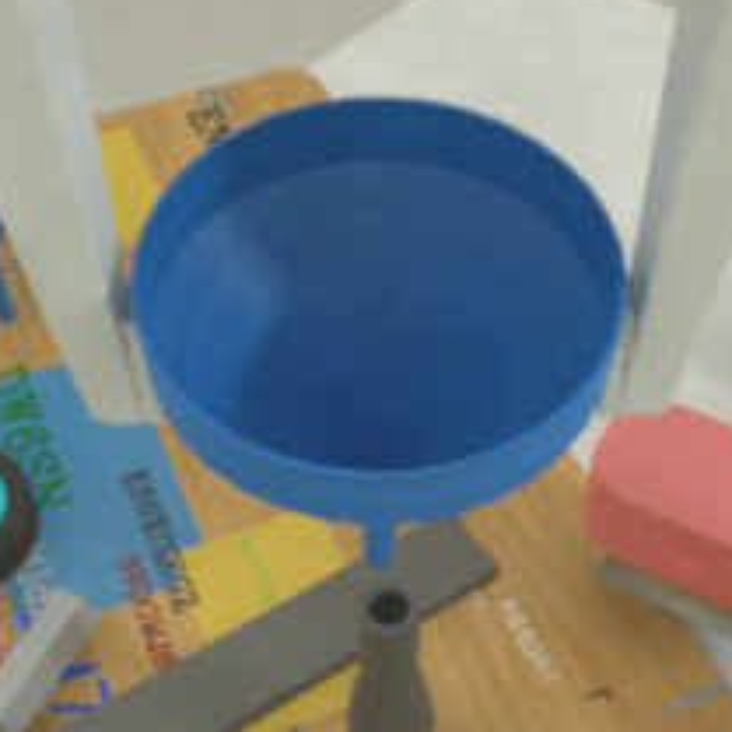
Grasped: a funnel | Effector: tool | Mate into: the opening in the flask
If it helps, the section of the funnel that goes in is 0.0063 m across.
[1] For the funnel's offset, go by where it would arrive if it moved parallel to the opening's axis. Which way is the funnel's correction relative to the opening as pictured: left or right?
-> Right

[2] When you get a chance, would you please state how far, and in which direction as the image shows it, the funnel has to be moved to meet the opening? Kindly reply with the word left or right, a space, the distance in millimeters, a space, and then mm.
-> right 1.4 mm

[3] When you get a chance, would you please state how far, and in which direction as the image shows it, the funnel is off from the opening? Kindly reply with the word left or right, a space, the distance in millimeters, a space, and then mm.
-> left 1.4 mm

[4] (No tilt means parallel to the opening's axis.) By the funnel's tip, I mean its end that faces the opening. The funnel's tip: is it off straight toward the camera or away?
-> Away, by 7°.
